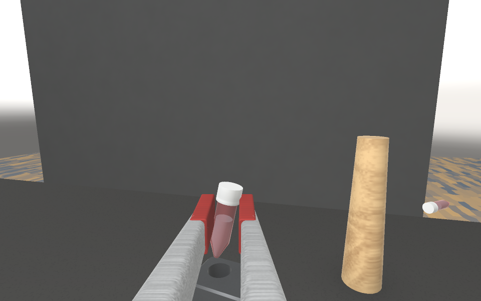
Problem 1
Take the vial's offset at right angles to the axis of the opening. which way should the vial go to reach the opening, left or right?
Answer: right
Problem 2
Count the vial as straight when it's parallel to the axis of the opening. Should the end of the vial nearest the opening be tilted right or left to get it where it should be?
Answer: right
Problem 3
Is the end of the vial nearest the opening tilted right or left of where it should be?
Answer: left
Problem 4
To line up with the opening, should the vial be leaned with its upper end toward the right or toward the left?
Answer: Its upper end should be leaned toward the left.
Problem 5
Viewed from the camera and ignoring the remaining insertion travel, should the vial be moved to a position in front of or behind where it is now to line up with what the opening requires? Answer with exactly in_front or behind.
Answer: in_front
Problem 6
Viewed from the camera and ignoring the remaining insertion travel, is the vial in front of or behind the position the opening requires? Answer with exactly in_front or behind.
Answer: behind
